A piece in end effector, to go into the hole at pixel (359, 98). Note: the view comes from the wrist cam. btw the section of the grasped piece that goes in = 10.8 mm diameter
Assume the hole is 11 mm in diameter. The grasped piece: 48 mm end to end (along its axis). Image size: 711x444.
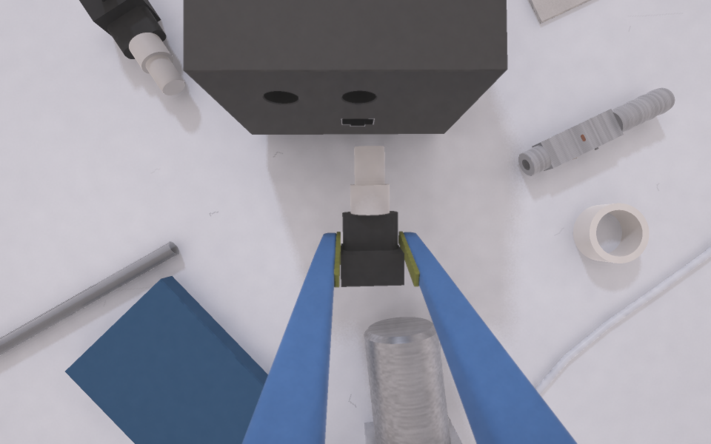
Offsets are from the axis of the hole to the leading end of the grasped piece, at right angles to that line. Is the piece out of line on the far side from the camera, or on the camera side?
On the far side from the camera, 11.1 mm.

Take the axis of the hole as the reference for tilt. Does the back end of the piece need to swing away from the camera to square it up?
No

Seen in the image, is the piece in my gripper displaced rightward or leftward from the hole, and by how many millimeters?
Rightward, 3.3 mm

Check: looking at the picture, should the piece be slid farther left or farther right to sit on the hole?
Farther left
